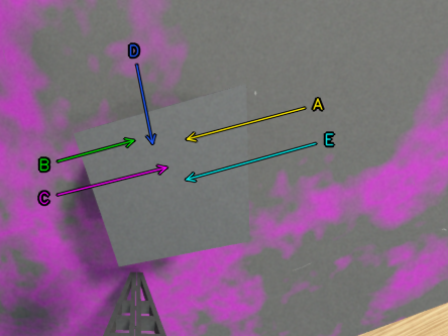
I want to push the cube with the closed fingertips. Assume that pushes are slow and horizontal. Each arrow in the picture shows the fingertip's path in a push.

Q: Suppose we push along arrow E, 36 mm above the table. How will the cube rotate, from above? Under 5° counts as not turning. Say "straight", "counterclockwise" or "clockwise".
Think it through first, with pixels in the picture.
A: The push goes from (315, 143) to (186, 179).
In the picture, it goes mostly left.
The center of mass is at (163, 175). Projected to the push's height, it's at (167, 184).
The push's line passes through the center of mass.
Pushing left, through the center of mass, slides it with almost no turn.
Answer: straight
